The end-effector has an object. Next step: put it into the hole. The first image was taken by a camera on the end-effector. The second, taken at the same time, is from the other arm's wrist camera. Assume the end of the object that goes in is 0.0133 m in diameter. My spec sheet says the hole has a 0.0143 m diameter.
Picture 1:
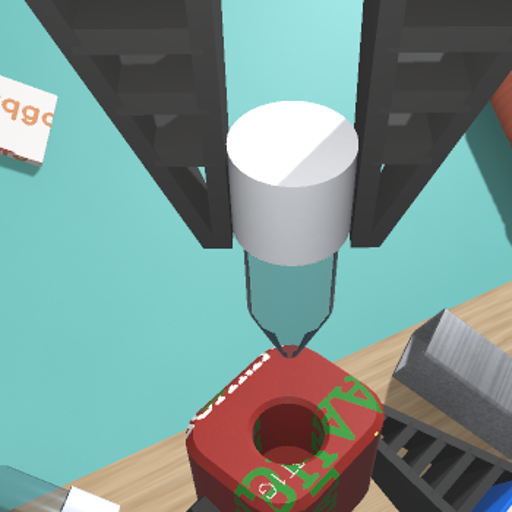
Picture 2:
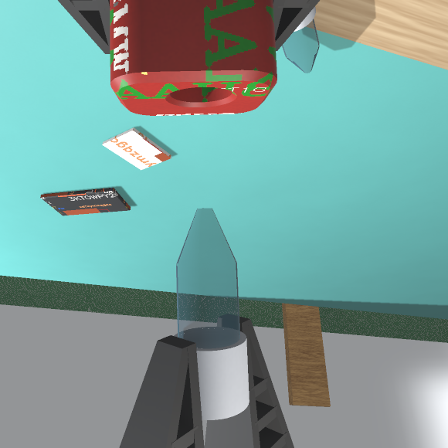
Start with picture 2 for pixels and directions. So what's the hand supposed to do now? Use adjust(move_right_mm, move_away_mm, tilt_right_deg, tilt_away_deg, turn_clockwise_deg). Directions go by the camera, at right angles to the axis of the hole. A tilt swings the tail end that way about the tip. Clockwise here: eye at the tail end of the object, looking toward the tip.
adjust(0.0, 0.0, 0, 0, 0)
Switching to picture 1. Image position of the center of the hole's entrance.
[288, 430]
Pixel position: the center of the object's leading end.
[289, 350]
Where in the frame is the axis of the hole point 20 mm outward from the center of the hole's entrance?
[289, 368]
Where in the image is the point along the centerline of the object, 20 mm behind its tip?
[290, 263]
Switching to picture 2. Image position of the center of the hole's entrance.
[201, 98]
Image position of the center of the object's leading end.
[204, 208]
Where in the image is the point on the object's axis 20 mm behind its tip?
[207, 301]
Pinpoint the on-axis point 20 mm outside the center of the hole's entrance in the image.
[204, 185]
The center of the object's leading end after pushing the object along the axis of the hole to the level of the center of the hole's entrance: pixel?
[201, 98]
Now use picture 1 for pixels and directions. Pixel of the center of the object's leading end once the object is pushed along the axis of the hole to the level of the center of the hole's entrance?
[288, 430]
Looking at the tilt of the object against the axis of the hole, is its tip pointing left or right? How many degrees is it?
0°
